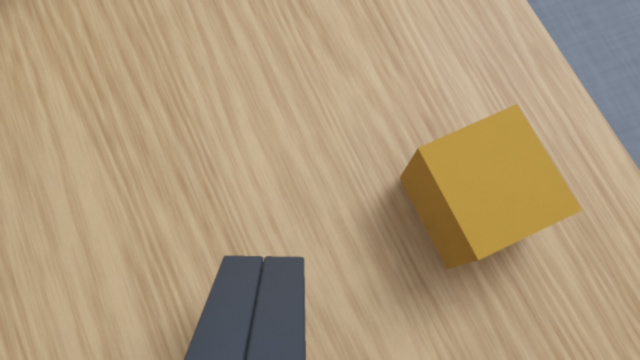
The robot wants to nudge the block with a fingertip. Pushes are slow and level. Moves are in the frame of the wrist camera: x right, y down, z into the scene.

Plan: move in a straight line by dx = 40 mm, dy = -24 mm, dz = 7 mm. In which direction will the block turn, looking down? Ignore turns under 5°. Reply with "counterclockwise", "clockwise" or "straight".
clockwise

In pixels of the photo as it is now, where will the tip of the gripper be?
[435, 184]

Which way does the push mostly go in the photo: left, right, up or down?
right
